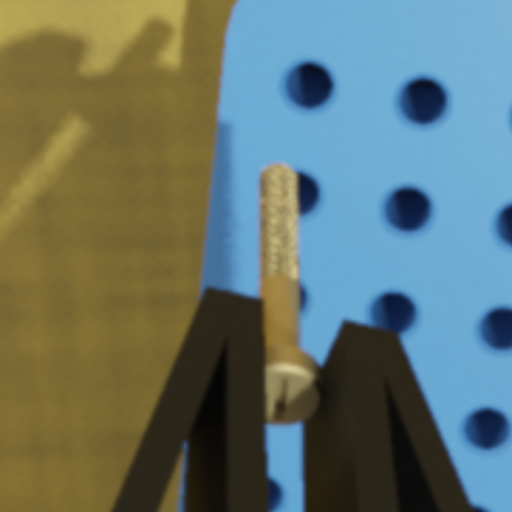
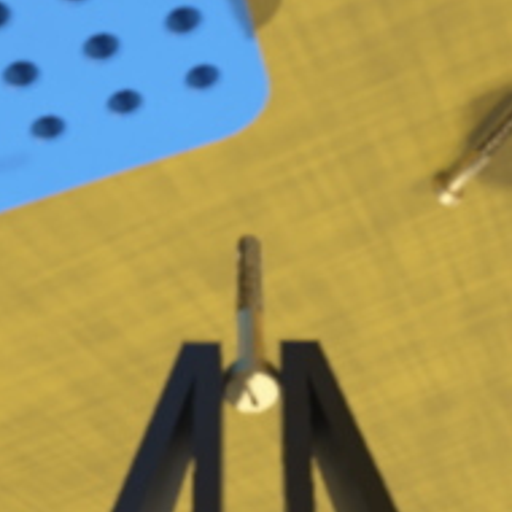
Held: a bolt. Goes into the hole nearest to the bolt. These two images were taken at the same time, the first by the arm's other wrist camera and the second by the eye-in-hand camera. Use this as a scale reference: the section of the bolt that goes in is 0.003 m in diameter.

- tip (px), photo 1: (277, 177)
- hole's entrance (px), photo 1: (308, 87)
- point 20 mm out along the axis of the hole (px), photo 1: (285, 142)
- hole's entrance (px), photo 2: (203, 79)
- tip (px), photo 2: (249, 243)
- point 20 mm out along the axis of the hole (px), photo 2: (237, 194)
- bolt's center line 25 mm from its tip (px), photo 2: (251, 392)
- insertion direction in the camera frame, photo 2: [-0.25, -0.80, 0.55]
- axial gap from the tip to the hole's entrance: 27.9 mm
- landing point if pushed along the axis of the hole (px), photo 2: (199, 76)
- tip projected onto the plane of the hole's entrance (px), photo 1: (311, 94)

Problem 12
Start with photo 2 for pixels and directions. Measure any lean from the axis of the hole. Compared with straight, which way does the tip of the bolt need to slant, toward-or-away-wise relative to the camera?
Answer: Toward the camera

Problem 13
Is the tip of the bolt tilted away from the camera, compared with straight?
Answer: Yes

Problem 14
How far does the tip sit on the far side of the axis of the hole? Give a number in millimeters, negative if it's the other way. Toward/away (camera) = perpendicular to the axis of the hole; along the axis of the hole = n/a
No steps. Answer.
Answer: -0.7

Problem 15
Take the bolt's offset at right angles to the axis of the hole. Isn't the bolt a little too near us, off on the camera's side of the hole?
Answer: Yes

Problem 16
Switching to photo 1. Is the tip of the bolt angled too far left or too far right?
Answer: Too far left

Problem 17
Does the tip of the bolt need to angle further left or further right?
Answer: Further right
